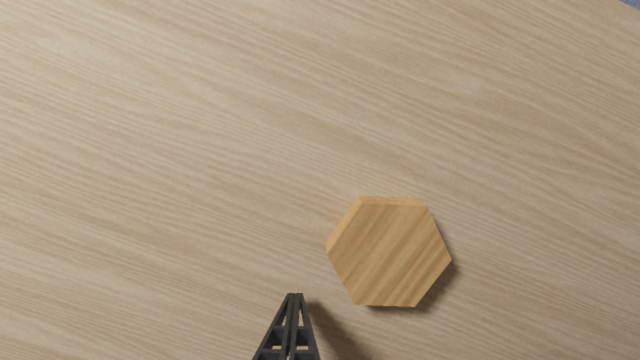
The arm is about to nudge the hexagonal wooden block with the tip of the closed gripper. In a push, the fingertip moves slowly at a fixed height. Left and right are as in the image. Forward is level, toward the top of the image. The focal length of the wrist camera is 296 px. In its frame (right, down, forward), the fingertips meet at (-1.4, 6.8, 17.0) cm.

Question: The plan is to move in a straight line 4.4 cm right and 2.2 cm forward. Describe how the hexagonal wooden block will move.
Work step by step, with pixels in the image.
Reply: The push goes from (295, 297) to (373, 261).
In the image, it goes mostly right.
The center of mass is at (386, 250).
The push's line passes through the center of mass.
Pushing right, through the center of mass, slides it with almost no turn.
Answer: It slides along with almost no turn.

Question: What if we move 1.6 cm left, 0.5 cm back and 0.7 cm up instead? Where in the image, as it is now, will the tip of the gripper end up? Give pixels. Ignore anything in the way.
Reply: (265, 312)

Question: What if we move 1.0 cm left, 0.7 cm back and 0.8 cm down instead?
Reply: (280, 299)

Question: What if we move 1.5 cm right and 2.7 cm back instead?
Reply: (321, 338)

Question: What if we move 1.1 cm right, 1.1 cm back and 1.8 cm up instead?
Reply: (314, 337)

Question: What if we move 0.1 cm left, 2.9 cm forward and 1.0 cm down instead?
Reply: (293, 243)

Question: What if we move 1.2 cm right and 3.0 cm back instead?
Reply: (316, 343)
